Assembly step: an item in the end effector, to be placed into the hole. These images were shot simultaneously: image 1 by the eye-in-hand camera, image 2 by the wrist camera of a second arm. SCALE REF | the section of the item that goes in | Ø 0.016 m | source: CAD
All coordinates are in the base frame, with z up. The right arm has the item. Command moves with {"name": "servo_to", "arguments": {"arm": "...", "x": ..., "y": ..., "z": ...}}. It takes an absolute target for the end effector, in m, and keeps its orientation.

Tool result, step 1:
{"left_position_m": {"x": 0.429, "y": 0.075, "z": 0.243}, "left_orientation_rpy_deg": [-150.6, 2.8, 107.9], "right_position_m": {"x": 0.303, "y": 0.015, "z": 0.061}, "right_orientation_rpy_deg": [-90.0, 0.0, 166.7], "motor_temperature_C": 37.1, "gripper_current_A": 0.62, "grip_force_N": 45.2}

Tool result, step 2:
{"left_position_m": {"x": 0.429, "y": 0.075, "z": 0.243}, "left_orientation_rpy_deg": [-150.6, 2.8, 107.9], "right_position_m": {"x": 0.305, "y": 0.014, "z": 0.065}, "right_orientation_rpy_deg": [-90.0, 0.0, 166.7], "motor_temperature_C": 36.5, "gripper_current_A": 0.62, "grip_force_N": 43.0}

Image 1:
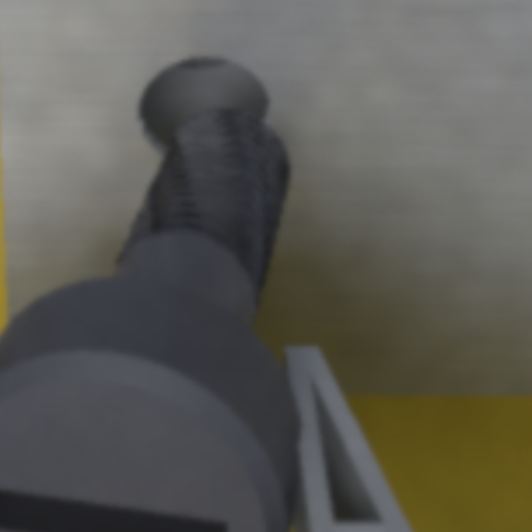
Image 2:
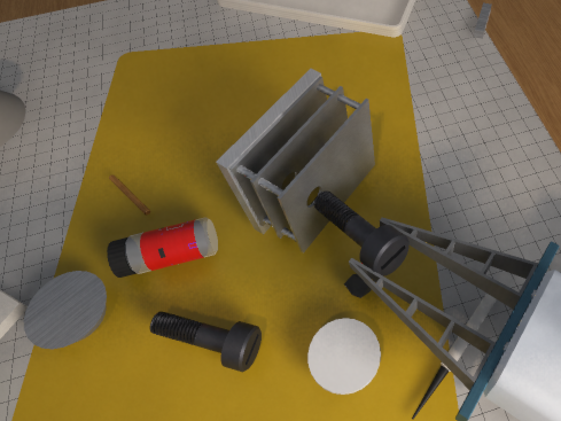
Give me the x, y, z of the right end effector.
{"x": 0.305, "y": 0.014, "z": 0.065}
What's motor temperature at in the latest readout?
36.5 C
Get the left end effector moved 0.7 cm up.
{"name": "servo_to", "arguments": {"arm": "left", "x": 0.429, "y": 0.075, "z": 0.250}}
